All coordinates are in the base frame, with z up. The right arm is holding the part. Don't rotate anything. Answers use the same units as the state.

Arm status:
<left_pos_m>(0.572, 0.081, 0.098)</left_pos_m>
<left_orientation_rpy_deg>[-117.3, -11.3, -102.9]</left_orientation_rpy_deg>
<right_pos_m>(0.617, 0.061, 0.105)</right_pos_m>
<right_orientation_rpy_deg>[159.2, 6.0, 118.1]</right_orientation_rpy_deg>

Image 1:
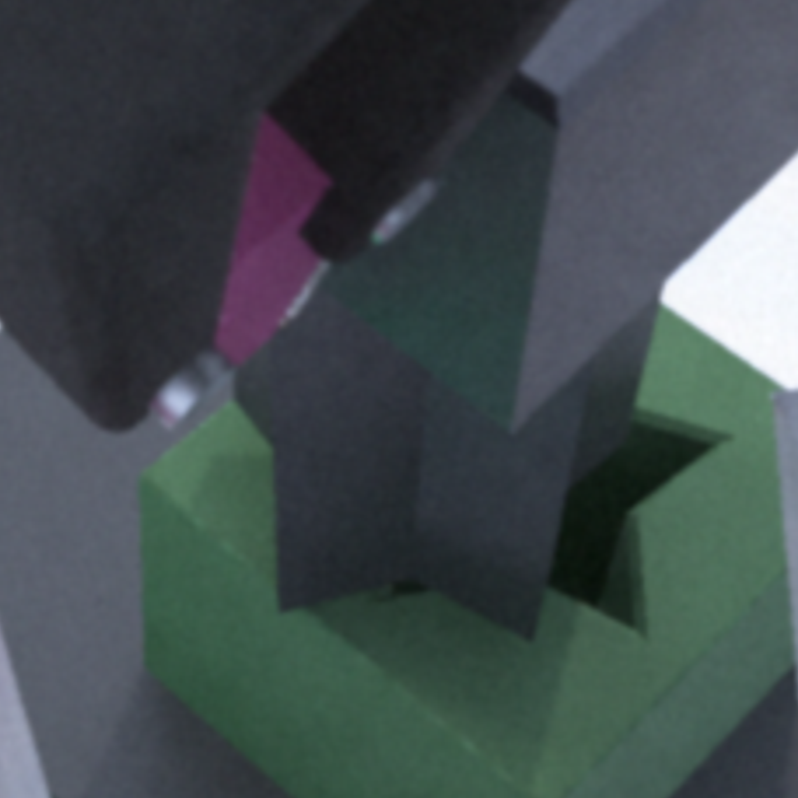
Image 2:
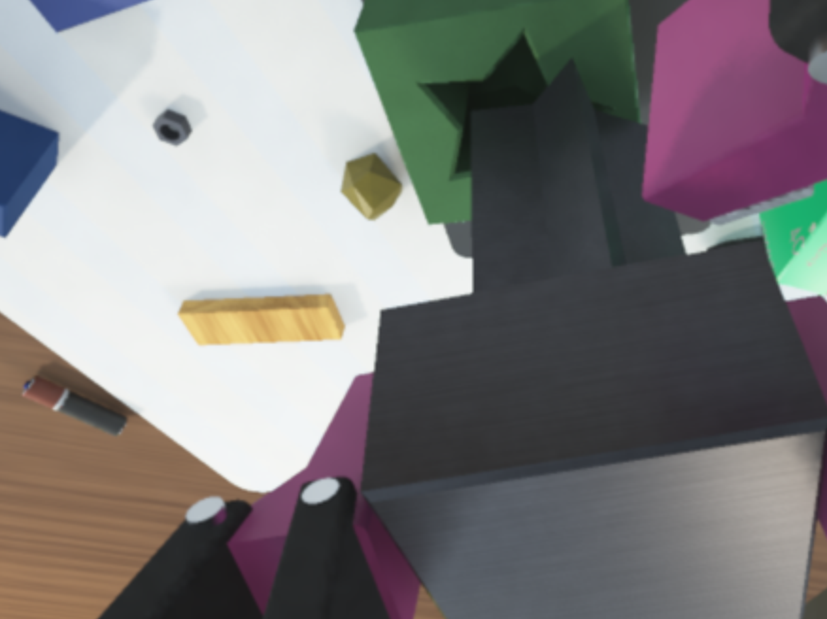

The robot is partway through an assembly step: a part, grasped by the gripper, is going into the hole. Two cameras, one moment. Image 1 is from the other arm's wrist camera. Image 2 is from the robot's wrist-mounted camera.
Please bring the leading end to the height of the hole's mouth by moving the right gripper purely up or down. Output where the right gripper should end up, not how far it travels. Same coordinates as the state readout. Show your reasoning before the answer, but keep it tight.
Now at (0.617, 0.061, 0.105)
Move by (0.000, 0.000, -0.002)
x: 0.617 + 0.000 = 0.617
y: 0.061 + 0.000 = 0.061
z: 0.105 - 0.002 = 0.103
Answer: (0.617, 0.061, 0.103)
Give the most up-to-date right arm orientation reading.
[159.2, 6.0, 118.1]
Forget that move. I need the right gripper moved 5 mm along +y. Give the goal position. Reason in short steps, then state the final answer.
Now at (0.617, 0.061, 0.105)
Move by (0.000, 0.005, 0.000)
x: 0.617 + 0.000 = 0.617
y: 0.061 + 0.005 = 0.066
z: 0.105 + 0.000 = 0.105
Answer: (0.617, 0.066, 0.105)
